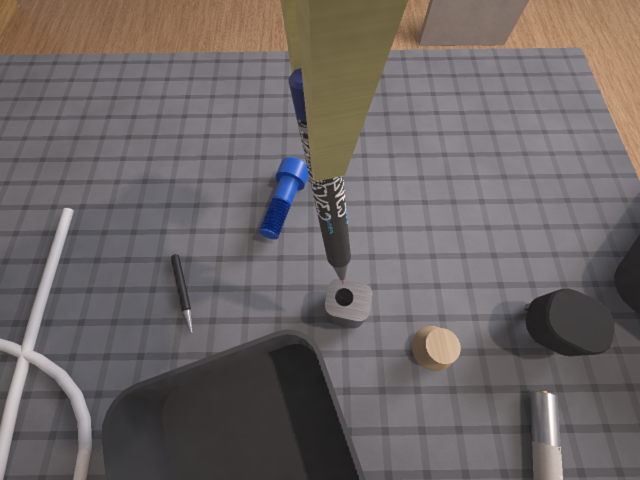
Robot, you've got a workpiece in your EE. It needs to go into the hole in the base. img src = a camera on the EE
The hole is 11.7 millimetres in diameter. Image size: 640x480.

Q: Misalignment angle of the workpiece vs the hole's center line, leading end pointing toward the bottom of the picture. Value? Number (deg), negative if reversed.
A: 13
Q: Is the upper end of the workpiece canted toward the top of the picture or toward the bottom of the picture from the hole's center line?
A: up
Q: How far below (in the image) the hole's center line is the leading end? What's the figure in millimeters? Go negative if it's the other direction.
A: 1.1
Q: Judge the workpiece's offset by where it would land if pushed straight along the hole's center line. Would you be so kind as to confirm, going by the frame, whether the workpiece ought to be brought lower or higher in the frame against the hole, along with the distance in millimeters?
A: Higher, 1.1 mm
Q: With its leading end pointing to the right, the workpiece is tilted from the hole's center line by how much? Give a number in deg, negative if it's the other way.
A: 7
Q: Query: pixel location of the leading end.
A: (343, 283)
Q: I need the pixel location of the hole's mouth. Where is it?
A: (344, 297)
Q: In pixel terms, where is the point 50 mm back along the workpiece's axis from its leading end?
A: (333, 223)
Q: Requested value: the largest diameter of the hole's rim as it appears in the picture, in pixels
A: 19 px
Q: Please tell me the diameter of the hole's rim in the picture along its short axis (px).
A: 18 px
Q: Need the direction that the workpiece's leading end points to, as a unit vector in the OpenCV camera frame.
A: [0.13, 0.56, 0.82]
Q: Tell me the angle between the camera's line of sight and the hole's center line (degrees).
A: 13°
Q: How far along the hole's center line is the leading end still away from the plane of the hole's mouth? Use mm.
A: Can't tell exactly from nearly end-on: probably 25 to 47 mm. A side view would help.
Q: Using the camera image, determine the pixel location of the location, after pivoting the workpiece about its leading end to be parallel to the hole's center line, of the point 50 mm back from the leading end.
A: (351, 248)
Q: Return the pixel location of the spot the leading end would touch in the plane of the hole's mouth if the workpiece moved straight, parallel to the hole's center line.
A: (339, 298)
